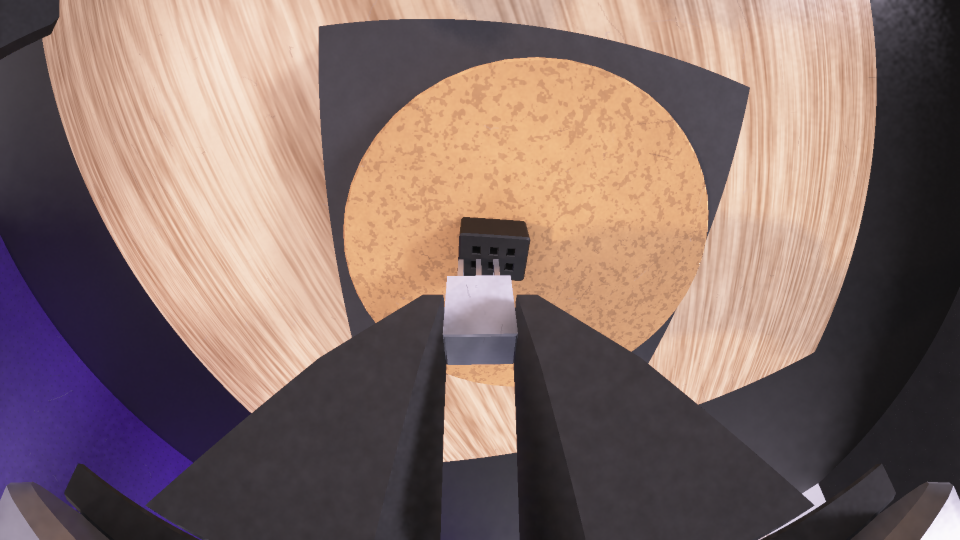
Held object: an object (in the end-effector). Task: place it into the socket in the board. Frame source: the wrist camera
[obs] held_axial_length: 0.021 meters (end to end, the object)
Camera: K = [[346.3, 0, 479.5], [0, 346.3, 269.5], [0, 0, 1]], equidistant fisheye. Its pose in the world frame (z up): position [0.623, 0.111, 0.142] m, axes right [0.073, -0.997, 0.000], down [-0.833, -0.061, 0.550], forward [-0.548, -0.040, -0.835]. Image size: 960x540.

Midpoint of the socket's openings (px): [493, 258]
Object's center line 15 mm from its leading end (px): [479, 322]
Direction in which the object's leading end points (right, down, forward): [-0.02, -0.63, 0.77]
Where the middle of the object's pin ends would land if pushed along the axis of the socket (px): [478, 266]

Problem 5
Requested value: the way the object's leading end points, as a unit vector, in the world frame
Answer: [0.10, 0.03, -0.99]

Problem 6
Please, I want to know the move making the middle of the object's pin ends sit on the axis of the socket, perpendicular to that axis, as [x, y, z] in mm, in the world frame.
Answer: [2.1, -2.8, 0.0]

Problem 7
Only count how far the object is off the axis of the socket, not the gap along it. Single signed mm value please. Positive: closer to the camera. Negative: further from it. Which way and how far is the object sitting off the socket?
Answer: -1.8

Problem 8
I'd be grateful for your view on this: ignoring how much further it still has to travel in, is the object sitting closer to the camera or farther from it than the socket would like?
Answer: farther

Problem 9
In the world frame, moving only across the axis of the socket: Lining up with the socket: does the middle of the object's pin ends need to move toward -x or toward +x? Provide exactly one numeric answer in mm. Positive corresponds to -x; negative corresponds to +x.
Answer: -2.1

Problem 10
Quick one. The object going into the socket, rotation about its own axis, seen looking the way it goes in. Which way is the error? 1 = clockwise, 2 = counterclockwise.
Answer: 2

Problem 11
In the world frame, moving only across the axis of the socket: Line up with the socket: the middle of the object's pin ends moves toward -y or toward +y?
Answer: -y

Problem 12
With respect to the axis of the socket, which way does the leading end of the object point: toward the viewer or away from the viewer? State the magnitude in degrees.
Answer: 6.1° toward

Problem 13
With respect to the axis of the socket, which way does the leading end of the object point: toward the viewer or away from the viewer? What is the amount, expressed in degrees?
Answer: 6.1° toward

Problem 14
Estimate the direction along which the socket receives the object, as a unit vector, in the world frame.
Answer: [0.00, 0.00, -1.00]
